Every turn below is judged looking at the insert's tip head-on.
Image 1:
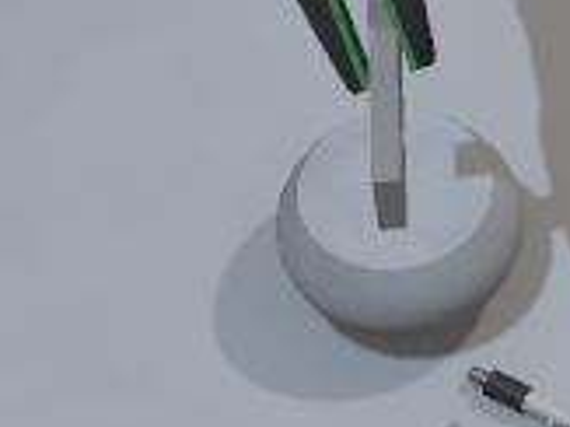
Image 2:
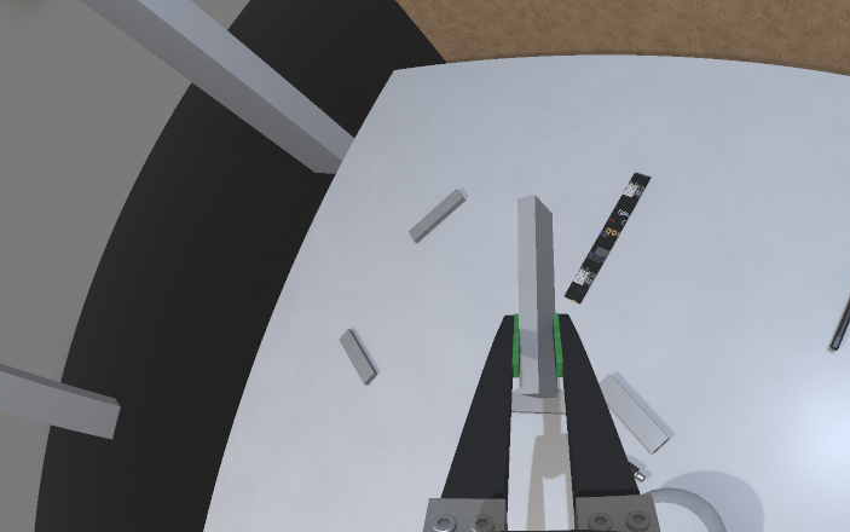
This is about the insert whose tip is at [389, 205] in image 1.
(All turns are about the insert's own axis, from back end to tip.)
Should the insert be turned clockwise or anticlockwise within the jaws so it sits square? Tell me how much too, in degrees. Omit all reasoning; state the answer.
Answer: Anticlockwise, 23.1 degrees
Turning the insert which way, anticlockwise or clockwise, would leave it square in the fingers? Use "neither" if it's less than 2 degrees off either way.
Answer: Anticlockwise
